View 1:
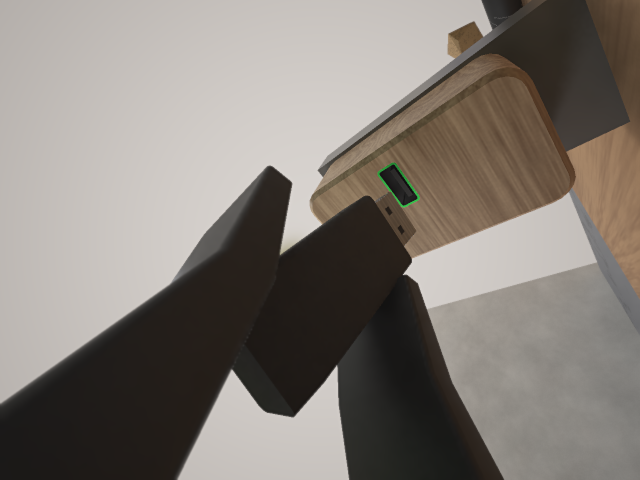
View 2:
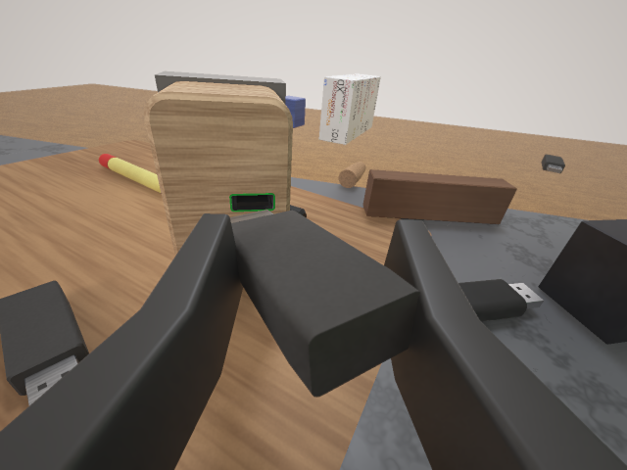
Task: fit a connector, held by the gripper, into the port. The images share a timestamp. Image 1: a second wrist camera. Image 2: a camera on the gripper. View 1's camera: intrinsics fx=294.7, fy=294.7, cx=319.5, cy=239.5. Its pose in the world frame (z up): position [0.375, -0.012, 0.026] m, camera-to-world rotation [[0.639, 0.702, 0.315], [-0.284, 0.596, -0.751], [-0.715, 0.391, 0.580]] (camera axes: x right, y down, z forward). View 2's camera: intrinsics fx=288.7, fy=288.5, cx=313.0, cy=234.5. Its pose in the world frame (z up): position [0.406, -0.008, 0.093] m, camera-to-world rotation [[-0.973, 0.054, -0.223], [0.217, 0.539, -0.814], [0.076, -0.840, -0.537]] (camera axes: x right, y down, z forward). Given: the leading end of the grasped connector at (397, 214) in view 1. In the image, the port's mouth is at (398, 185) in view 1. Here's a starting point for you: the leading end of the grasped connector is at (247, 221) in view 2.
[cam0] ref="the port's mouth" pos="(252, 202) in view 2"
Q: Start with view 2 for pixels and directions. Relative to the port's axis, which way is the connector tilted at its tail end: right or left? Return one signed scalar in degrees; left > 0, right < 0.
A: -16
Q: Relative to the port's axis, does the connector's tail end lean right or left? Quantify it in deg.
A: Right, 16°
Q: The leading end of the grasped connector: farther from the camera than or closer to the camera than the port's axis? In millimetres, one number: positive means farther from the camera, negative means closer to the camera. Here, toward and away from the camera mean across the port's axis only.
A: -0.5
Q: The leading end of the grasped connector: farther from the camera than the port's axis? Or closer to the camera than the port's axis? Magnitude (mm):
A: Closer, 0.5 mm
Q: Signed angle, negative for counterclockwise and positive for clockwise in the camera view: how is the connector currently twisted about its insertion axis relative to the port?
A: -4°
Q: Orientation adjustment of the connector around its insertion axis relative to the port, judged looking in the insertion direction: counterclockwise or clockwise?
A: clockwise
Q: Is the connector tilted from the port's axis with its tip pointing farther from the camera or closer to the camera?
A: Farther
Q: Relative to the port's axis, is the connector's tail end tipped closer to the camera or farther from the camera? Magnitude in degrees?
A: Closer, 11°
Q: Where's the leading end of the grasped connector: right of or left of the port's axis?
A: Left
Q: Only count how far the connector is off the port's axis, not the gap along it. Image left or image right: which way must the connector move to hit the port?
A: Image right
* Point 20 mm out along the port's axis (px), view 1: (391, 225)
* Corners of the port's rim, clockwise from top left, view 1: (378, 173), (393, 163), (418, 198), (403, 206)
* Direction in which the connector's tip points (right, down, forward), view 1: [0.58, -0.45, 0.68]
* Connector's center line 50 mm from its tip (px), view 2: (362, 335)
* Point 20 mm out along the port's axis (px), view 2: (256, 238)
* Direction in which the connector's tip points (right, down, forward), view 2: [-0.48, -0.33, 0.81]
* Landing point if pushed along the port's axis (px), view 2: (246, 201)
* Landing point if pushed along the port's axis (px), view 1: (400, 191)
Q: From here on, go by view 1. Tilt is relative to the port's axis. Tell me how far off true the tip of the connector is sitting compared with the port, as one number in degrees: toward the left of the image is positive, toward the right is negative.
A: -19°
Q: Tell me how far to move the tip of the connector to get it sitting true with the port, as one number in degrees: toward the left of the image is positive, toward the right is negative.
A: 19°
